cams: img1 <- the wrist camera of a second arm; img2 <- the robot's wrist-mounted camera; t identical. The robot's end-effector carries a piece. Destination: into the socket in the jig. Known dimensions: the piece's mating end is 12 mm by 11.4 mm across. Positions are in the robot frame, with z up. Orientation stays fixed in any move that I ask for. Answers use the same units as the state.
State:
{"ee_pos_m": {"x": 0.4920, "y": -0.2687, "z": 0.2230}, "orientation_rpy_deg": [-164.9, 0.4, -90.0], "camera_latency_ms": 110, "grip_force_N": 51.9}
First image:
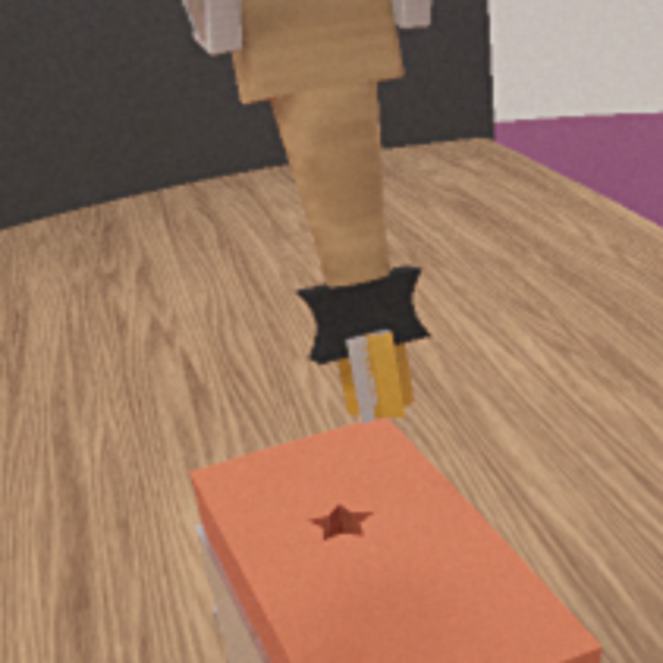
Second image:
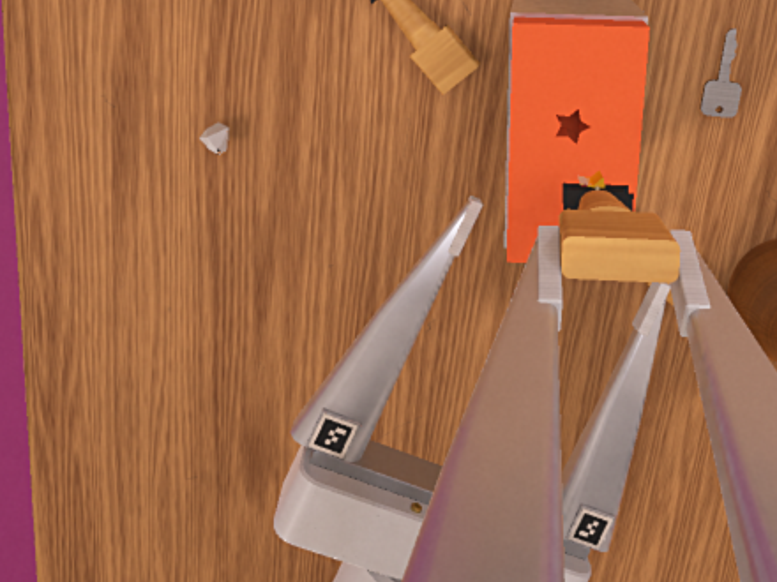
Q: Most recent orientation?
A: [-164.9, 0.4, -90.0]
